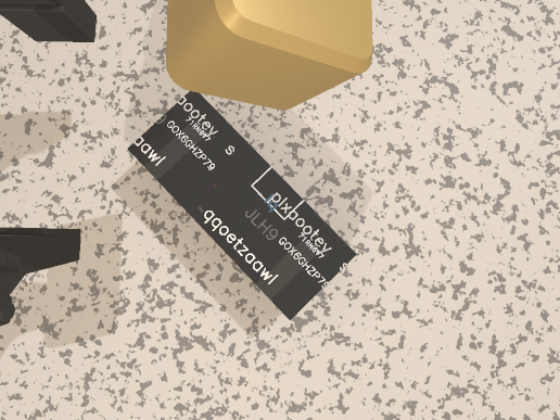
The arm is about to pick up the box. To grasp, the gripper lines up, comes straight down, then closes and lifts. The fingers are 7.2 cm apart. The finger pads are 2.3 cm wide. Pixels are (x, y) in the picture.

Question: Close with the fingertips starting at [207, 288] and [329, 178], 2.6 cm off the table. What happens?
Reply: It's held firmly, and lifts cleanly.
